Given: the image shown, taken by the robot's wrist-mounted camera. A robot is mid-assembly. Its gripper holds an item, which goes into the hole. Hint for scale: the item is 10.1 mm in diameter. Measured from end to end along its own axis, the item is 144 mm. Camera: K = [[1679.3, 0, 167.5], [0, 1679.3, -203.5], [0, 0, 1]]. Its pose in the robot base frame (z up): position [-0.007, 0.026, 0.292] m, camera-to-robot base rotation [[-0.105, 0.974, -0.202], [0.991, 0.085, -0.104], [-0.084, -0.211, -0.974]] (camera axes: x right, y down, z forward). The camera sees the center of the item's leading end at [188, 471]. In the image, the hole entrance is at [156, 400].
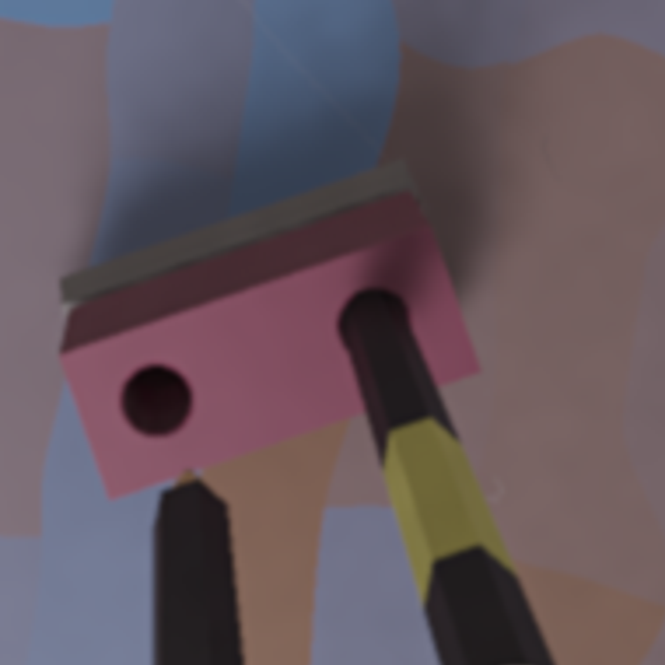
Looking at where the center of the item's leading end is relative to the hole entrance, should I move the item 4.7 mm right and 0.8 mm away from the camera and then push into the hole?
Not yet. That move goes the wrong way. Shift the item 4.7 mm left and 0.8 mm away from the camera. Then slide it straight in.

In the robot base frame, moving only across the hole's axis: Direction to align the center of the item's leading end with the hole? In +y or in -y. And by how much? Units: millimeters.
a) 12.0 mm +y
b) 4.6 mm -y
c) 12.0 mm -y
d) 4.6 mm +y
b

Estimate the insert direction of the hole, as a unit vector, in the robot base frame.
[-0.20, -0.09, -0.97]

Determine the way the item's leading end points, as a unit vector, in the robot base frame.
[-0.20, -0.11, -0.97]
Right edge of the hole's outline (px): [192, 401]
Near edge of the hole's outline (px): [157, 364]
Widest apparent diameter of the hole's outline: 71 px
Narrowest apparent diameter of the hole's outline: 70 px
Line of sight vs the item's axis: 22 degrees
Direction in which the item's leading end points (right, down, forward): [-0.01, 0.00, 1.00]
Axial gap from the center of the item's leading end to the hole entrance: 28.6 mm
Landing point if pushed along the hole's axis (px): [187, 395]
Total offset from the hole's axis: 4.7 mm
